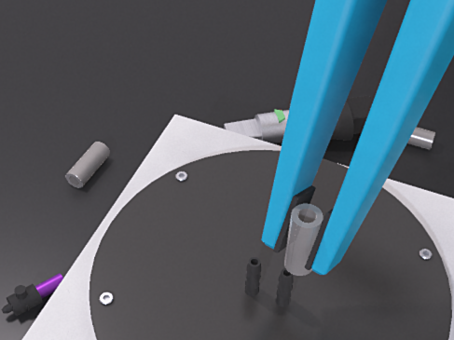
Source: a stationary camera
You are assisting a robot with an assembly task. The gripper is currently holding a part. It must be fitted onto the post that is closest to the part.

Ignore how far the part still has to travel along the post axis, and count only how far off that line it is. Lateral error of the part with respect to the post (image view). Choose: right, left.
Right
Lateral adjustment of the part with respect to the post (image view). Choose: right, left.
Left
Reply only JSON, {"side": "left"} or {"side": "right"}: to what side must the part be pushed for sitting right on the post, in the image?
{"side": "left"}
